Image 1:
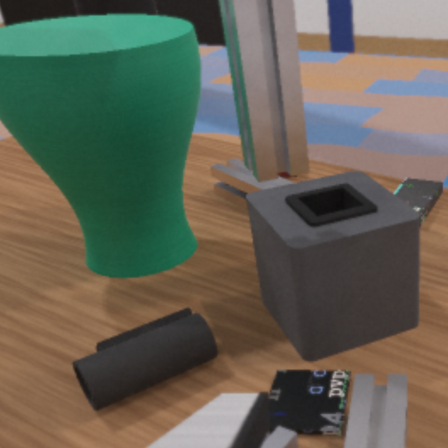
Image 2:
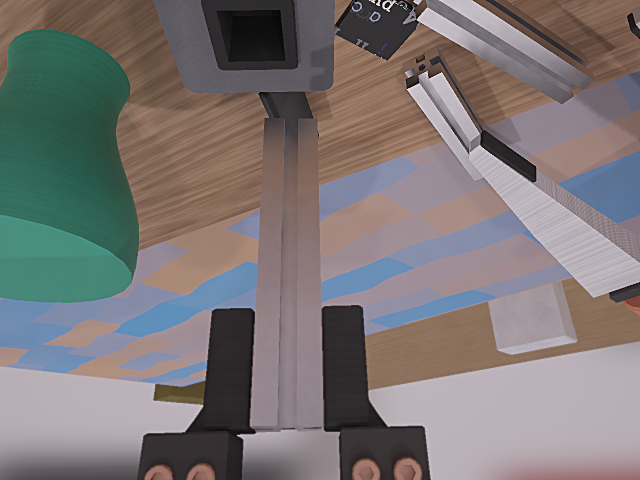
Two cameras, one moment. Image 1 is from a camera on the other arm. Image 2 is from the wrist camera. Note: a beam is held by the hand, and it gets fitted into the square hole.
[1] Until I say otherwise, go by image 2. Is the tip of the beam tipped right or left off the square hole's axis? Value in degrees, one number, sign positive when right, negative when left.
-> 0
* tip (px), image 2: (291, 135)
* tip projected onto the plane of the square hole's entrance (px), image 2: (292, 90)
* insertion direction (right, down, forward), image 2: [-0.03, -0.89, 0.46]
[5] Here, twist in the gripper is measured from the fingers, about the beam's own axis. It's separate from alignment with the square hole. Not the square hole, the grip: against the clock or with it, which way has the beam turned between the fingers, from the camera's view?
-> with
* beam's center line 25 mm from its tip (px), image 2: (290, 207)
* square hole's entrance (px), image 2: (252, 37)
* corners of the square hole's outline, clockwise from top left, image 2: (216, 10), (280, 9), (285, 60), (228, 61)
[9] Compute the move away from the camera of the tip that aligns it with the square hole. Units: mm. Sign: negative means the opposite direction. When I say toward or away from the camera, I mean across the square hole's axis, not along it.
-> -18.6
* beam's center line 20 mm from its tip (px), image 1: (267, 98)
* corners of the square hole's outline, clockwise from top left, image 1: (297, 197), (342, 187), (364, 205), (317, 216)
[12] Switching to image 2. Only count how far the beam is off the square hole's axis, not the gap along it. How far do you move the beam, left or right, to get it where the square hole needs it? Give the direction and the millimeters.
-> 12.1 mm left
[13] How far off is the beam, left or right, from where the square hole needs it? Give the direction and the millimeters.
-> 12.1 mm right
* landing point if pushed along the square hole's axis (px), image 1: (283, 225)
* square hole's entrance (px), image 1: (330, 201)
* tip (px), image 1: (276, 168)
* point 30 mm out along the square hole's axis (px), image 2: (247, 120)
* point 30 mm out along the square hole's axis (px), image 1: (323, 109)
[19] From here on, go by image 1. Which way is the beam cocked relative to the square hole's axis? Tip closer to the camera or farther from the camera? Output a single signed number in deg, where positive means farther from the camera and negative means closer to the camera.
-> 0
